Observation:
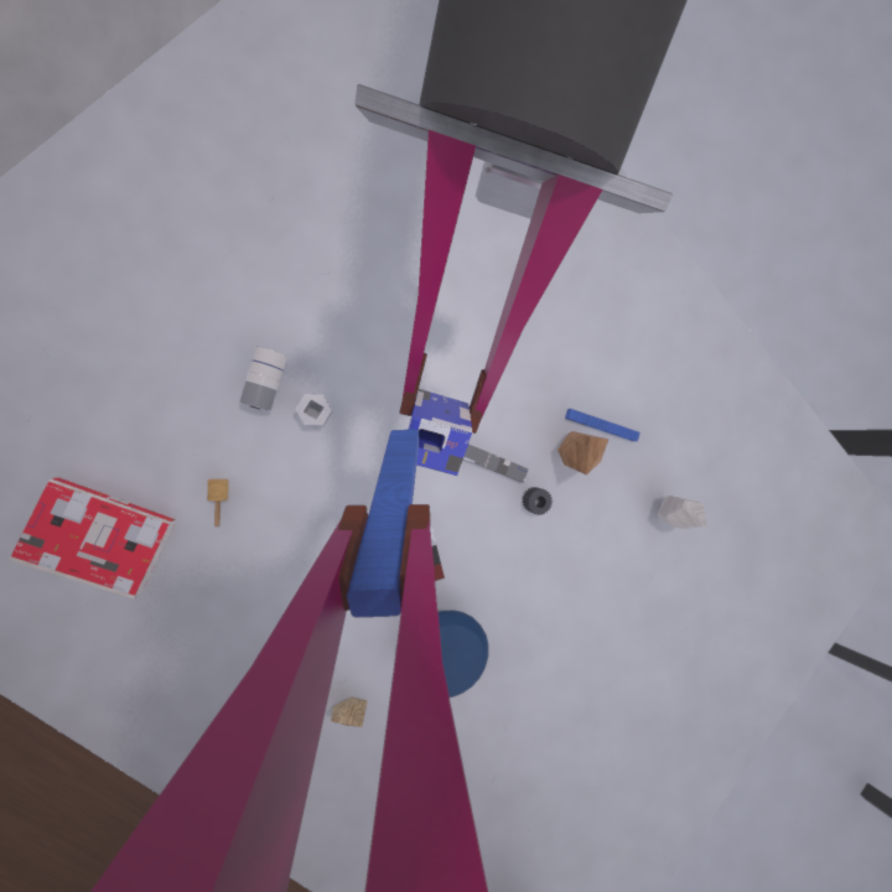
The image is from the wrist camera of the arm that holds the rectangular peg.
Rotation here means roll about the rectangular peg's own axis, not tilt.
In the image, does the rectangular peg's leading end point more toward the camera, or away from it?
Away
